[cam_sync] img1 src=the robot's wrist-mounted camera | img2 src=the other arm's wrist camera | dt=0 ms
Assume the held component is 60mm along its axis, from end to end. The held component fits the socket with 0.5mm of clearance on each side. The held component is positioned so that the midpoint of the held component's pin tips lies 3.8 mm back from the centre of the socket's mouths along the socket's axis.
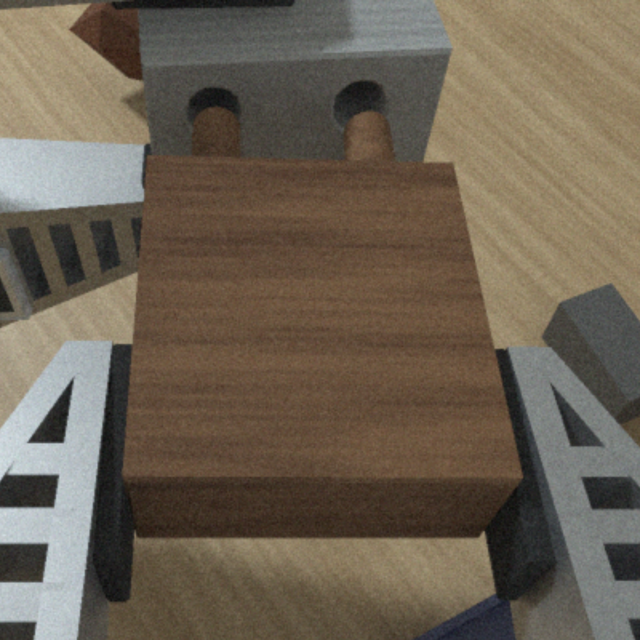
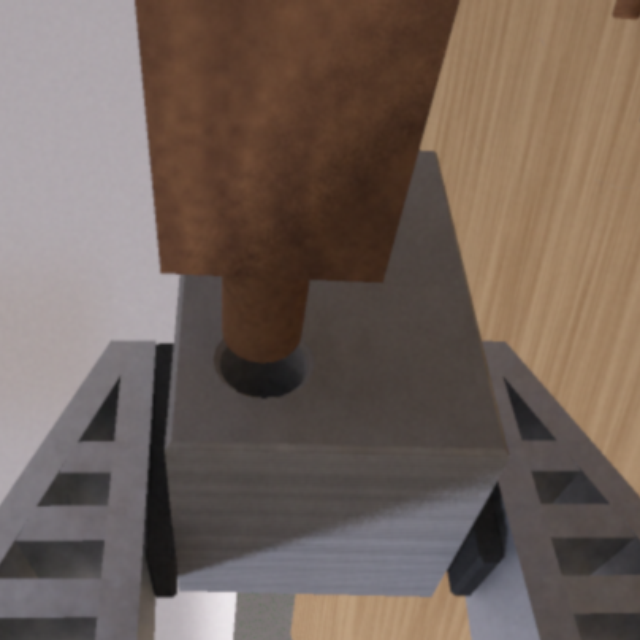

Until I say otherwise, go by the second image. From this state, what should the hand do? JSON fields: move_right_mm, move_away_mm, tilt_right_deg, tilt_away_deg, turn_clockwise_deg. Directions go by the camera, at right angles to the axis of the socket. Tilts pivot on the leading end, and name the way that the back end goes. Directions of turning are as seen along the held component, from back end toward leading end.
{"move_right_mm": 0.1, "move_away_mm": -0.1, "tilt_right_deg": 0, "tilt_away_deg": 5, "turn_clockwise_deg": -1}
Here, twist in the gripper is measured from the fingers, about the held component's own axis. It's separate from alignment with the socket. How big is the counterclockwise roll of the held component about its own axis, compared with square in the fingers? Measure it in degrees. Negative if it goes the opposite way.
0
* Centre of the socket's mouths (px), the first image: (287, 111)
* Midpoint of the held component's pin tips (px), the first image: (291, 128)
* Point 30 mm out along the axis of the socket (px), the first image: (318, 265)
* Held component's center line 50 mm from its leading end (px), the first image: (311, 427)
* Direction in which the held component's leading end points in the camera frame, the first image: [-0.02, -0.88, 0.48]
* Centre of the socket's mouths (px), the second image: (263, 278)
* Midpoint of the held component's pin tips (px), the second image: (264, 244)
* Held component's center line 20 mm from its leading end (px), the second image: (280, 15)
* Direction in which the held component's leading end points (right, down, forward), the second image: [-0.02, 0.49, 0.87]
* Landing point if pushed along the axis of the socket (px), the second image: (261, 277)
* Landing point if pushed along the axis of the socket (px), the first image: (288, 111)
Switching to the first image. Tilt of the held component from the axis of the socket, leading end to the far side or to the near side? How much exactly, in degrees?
Far side, 1°
